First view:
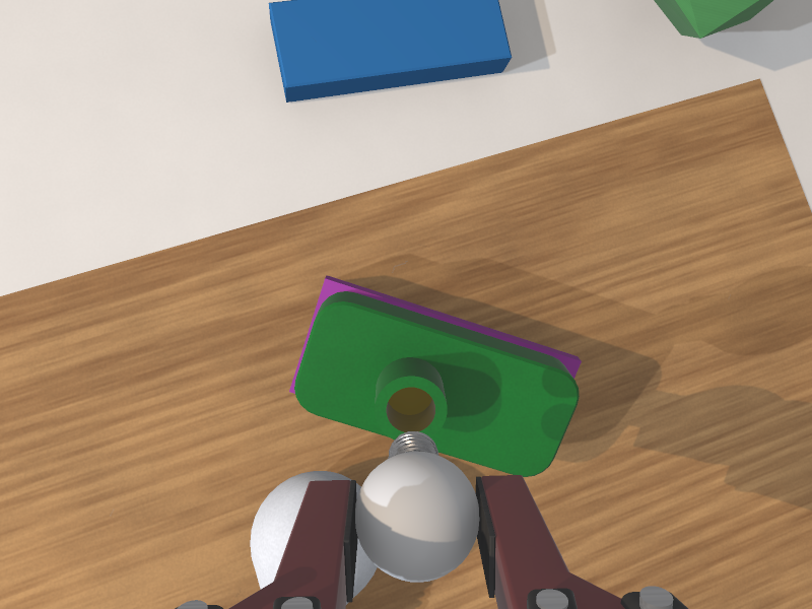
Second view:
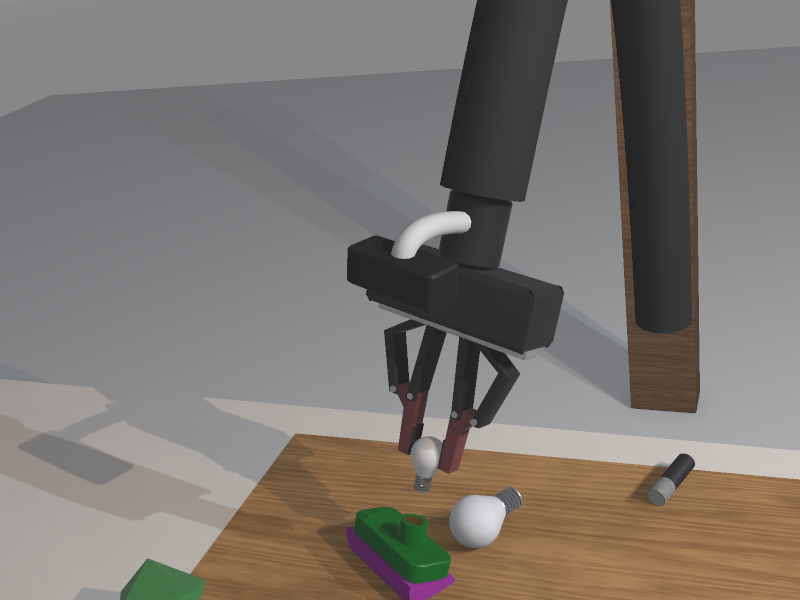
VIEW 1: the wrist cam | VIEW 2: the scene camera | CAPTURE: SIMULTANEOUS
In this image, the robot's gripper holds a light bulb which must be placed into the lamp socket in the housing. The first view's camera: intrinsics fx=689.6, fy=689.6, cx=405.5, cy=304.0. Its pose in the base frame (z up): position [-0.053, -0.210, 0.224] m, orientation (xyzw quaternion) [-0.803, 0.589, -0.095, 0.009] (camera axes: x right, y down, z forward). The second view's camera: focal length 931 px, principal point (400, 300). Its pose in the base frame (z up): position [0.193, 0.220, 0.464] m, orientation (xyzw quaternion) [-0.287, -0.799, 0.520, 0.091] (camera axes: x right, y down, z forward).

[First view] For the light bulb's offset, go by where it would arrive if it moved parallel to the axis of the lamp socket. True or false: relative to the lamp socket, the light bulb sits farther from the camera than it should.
True

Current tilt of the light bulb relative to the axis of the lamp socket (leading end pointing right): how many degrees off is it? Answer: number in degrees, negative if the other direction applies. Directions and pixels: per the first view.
0

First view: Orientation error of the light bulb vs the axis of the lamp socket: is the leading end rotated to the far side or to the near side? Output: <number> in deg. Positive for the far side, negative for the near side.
0
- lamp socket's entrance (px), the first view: (410, 410)
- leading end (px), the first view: (413, 453)
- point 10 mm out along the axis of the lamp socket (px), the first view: (411, 426)
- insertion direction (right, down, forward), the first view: [-0.02, -0.25, 0.97]
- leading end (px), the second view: (421, 489)
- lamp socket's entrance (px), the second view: (414, 520)
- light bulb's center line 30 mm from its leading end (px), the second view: (429, 450)
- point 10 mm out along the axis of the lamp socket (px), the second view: (417, 507)
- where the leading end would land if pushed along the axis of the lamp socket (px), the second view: (415, 520)
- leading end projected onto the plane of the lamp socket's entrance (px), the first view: (410, 412)
